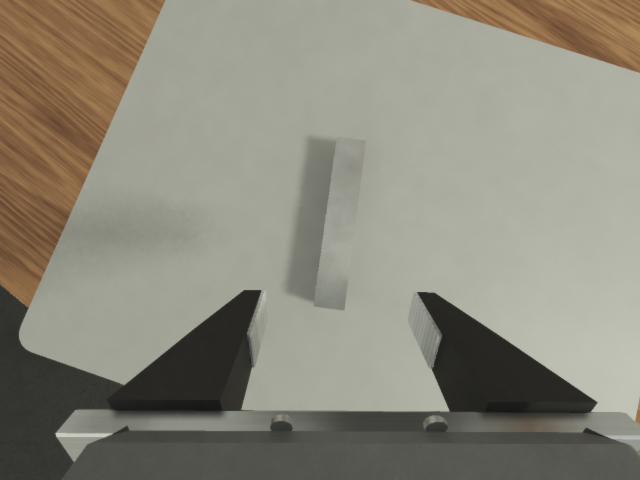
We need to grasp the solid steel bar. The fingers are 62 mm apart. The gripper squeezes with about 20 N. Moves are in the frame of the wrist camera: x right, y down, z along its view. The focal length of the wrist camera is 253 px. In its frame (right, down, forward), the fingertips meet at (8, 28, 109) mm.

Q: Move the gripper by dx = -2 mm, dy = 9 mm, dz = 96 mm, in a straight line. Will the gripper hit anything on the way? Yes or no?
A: No
